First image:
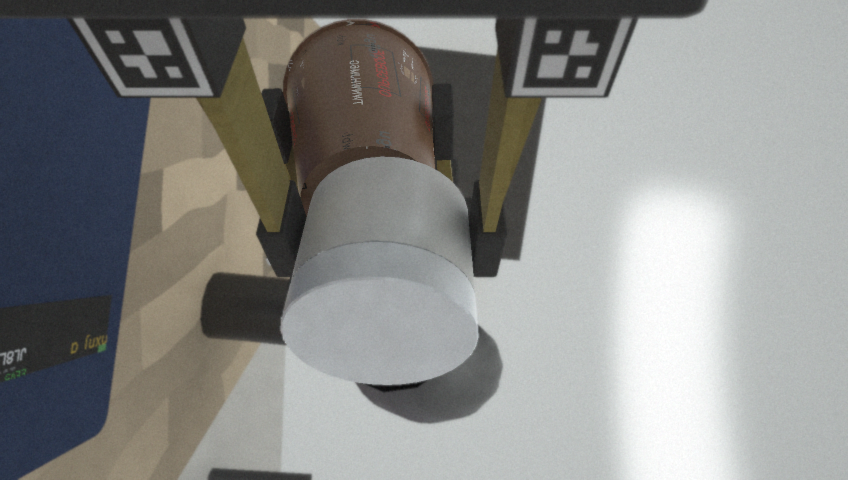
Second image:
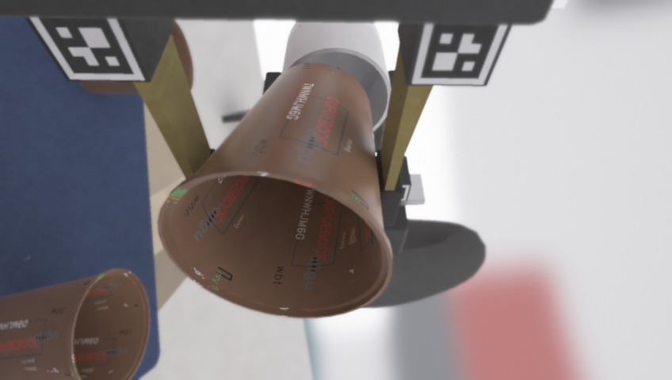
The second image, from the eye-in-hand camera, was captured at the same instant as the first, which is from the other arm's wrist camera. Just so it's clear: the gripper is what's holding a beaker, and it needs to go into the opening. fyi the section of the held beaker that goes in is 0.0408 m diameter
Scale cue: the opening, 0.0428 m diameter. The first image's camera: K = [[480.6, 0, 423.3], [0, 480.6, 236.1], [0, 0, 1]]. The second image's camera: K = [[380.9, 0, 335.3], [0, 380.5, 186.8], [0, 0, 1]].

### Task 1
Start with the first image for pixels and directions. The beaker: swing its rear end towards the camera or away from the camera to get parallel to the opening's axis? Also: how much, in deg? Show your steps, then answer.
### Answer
Tip at [369, 204]
50 mm back along its center line: [362, 122]
If it were straight, that would be at [380, 113]
The difference has a component of 9.6 px away from the camera
At about 2.3 px/mm, that's 9.6 / 2.3 = 4.2 mm
Its rear end leans asin(4.2 / 50) = 5° that way, so its tip points towards the camera
Answer: 5 degrees towards
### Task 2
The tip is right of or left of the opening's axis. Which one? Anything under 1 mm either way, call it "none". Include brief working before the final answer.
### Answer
Tip at [369, 204], opening at [389, 220]
Gap along the axis ≈ 6.5 mm
Pushed straight in, it lands at [367, 219]
Its miss has a component of 21.7 px left
Scale that way ≈ 3.44 px/mm
Offset = 21.7 / 3.44 = 6.3 mm
Answer: Left
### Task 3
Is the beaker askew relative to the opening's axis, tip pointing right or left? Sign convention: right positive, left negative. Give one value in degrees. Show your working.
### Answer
Tip at [369, 204]
50 mm back along its center line: [362, 122]
If it were straight, that would be at [380, 113]
The difference has a component of 17.6 px left
At about 2.69 px/mm, that's 17.6 / 2.69 = 6.5 mm
Its rear end leans asin(6.5 / 50) = 7° that way, so its tip points right
Answer: 7
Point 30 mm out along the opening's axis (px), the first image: [394, 157]
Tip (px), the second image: [319, 111]
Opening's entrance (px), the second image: [334, 101]
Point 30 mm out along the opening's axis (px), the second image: [335, 150]
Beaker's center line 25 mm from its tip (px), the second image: [307, 150]
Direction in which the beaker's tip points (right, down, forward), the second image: [0.13, -0.68, 0.72]
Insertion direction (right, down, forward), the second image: [-0.01, -0.73, 0.68]
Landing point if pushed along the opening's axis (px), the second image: [319, 102]
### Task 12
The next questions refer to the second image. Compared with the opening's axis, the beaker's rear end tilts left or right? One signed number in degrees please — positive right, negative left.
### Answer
-8
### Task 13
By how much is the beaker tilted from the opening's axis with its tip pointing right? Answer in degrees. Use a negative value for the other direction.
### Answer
8
